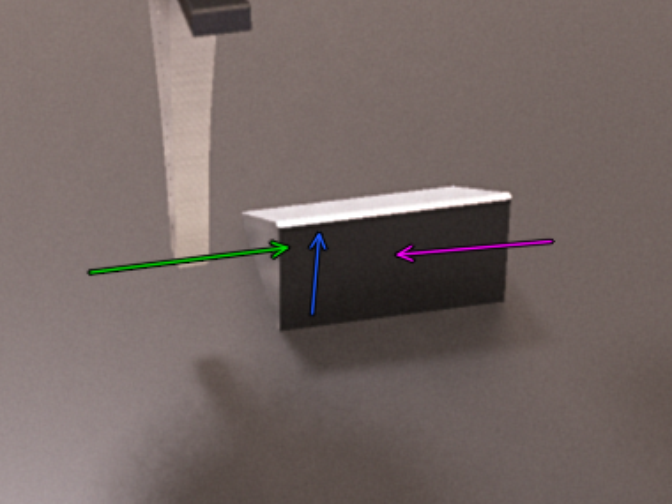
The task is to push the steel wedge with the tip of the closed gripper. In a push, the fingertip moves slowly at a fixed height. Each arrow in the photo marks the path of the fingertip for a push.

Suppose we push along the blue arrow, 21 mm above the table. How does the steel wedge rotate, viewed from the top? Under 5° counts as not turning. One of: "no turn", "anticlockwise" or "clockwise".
clockwise
